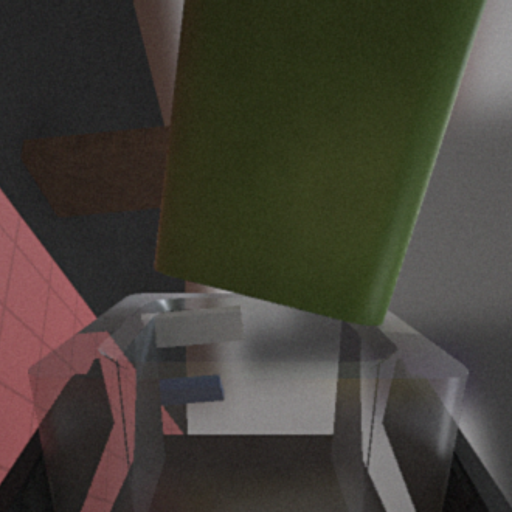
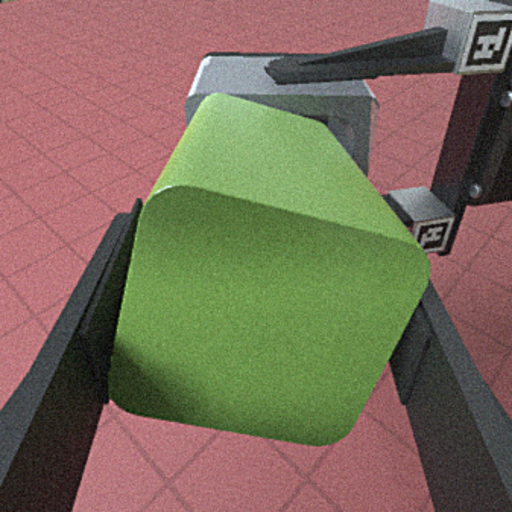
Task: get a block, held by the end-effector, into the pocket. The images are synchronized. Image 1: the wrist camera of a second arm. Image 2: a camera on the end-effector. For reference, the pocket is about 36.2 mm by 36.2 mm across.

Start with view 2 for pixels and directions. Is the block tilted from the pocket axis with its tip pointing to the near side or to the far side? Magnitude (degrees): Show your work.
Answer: Tip at [252, 171]
50 mm back along its center line: [257, 266]
If it were straight, that would be at [249, 311]
The difference has a component of 40.2 px to the near side
At about 4.23 px/mm, that's 40.2 / 4.23 = 9.5 mm
Its tail end leans asin(9.5 / 50) = 11° that way, so its tip points to the far side
=> Far side, 11°
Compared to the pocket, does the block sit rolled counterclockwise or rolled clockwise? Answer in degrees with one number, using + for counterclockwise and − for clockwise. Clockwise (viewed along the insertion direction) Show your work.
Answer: Across its tip, its midline runs from [188, 154] to [314, 187]
Matched to the pocket, that would run from [187, 171] to [317, 171]
So it's rolled about 16° clockwise
=> -16
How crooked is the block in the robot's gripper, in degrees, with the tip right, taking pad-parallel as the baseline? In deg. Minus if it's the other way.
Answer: -2
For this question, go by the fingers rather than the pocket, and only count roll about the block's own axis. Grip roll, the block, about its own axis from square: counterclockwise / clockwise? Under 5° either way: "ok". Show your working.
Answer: Across its tip, its midline runs from [188, 154] to [314, 187]
Square in the fingers, that would run from [187, 171] to [317, 171]
So it's rolled about 16° clockwise
=> Clockwise
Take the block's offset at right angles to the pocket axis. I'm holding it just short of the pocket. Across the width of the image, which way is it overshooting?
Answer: To the left.
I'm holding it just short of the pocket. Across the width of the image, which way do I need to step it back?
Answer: To the right.
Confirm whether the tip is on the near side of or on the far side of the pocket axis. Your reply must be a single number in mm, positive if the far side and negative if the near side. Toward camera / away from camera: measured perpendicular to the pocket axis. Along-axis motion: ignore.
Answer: -6.2
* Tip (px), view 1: [281, 282]
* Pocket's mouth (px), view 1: [248, 321]
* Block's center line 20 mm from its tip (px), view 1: [309, 158]
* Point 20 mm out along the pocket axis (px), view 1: [248, 189]
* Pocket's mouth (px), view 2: [279, 180]
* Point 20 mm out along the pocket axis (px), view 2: [282, 221]
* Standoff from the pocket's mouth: 5.1 mm
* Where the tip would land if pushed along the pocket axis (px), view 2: [253, 162]
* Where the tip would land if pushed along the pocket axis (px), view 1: [280, 311]
